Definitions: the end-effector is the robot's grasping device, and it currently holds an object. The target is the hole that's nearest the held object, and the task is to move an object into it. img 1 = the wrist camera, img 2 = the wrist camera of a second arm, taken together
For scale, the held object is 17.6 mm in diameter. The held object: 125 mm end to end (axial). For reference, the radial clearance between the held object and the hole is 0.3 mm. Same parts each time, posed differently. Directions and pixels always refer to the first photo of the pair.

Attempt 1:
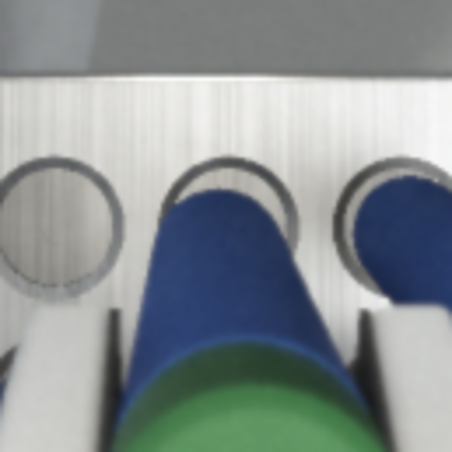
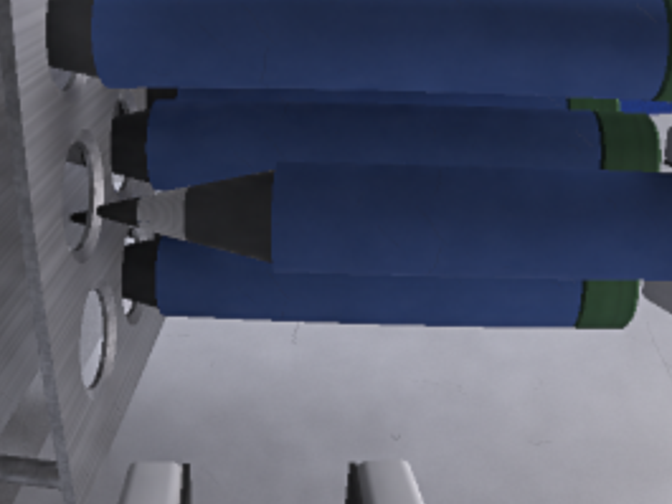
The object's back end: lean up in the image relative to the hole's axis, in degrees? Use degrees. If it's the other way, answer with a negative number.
0
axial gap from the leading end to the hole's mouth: 2.5 mm

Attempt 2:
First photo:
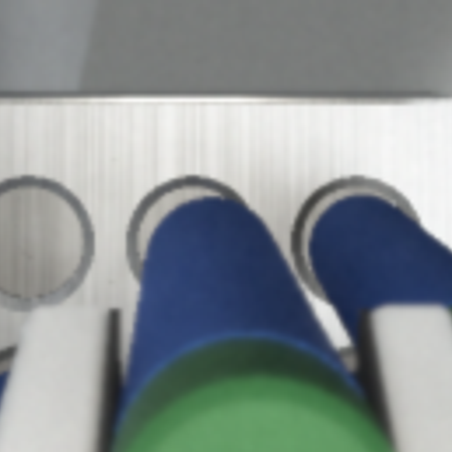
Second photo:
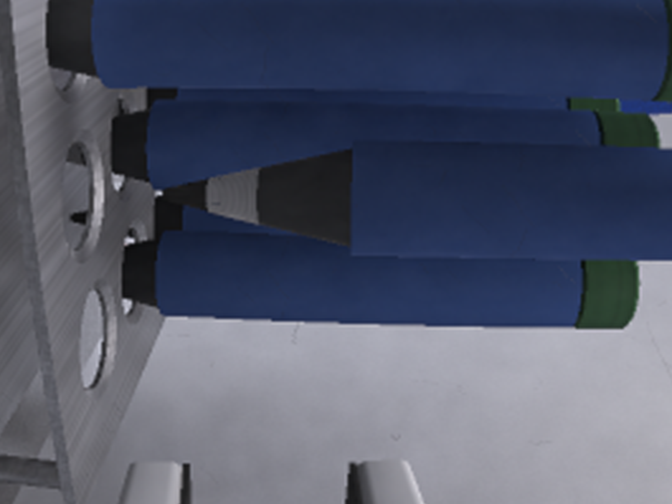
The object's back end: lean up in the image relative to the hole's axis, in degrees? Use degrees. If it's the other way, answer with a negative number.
1
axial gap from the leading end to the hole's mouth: 14.4 mm

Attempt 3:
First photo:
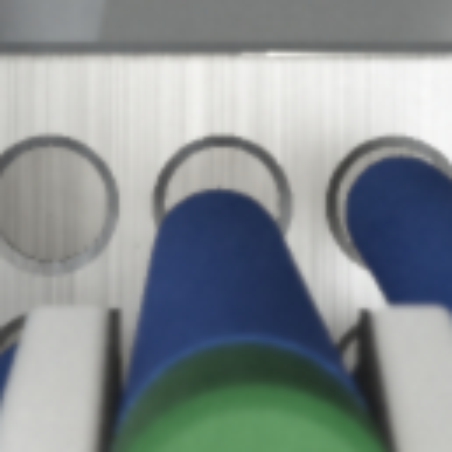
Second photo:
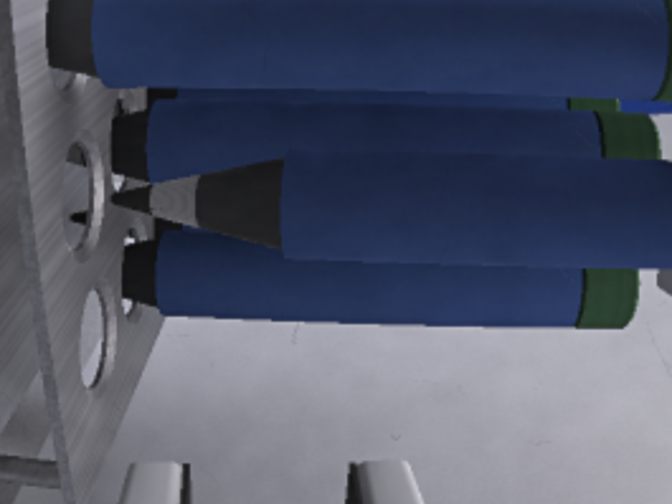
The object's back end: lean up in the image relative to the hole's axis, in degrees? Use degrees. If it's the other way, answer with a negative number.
3
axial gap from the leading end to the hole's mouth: 4.1 mm

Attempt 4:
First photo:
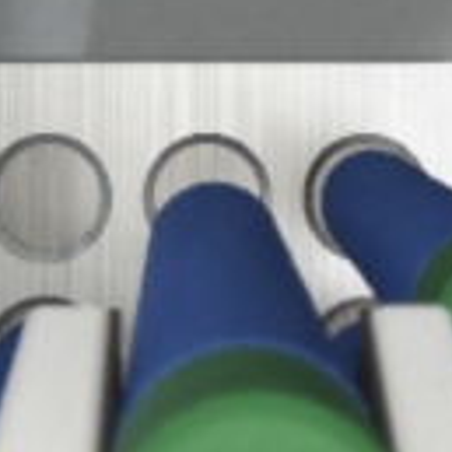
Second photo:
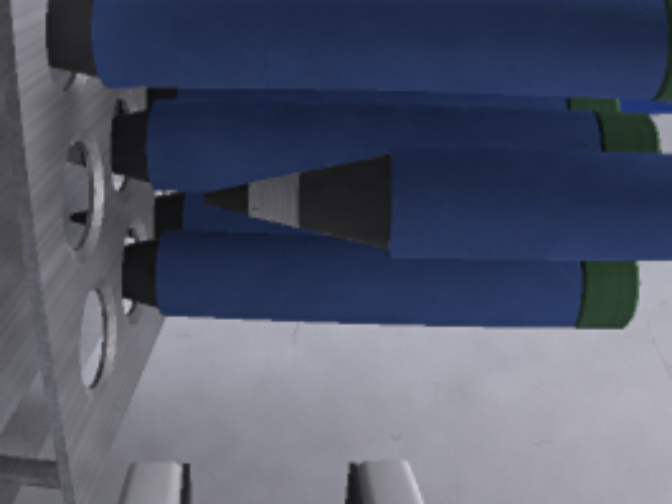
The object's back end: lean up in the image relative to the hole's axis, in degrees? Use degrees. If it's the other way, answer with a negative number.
0
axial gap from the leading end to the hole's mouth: 20.2 mm

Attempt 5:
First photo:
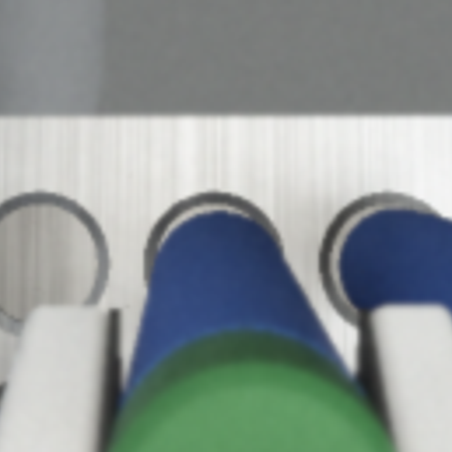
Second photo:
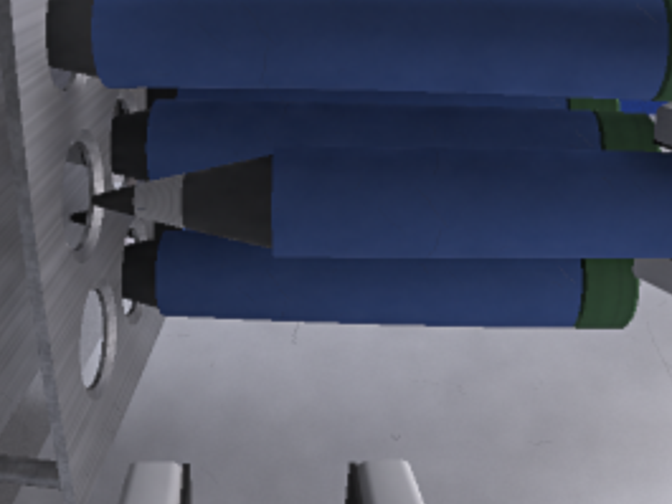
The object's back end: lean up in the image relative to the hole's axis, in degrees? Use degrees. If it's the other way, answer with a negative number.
-3
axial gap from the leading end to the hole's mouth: 2.1 mm
